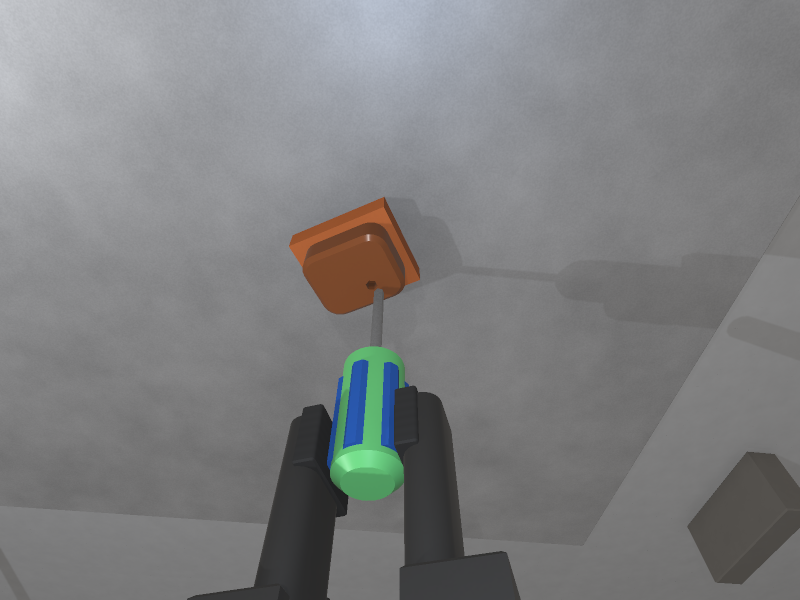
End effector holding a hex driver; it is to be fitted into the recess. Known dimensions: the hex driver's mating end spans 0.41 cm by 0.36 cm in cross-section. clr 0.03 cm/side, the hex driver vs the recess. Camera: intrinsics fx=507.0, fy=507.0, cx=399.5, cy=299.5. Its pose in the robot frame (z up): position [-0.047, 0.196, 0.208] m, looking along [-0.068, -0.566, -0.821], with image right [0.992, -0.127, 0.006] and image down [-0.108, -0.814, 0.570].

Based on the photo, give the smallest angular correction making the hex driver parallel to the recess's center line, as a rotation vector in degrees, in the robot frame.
[0, 0, 0]
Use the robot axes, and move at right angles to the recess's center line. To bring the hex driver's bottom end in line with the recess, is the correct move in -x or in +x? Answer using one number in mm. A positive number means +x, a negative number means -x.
-3
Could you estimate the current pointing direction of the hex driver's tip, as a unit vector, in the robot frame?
[0.01, 0.00, -1.00]
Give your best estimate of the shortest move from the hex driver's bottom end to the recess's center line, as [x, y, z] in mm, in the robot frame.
[-2.7, 2.7, 0.0]
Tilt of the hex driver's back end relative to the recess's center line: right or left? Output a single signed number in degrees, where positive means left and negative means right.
0
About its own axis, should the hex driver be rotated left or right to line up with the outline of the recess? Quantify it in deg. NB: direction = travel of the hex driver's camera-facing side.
Can't tell exactly from this view: probably between 25° left and 3° right. I'd look again from closer, or from another side.
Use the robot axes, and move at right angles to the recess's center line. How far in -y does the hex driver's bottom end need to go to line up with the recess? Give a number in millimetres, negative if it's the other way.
-3
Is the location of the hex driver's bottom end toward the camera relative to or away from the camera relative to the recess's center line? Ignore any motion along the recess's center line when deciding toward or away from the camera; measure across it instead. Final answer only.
Away
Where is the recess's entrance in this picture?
[371, 285]
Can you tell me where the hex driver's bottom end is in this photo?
[379, 292]
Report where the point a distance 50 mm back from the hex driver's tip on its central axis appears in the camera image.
[373, 377]
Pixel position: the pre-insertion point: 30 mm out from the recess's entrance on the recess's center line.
[368, 330]
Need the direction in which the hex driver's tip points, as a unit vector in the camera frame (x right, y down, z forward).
[0.00, -0.57, 0.82]
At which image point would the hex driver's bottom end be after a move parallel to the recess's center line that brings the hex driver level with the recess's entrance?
[379, 289]
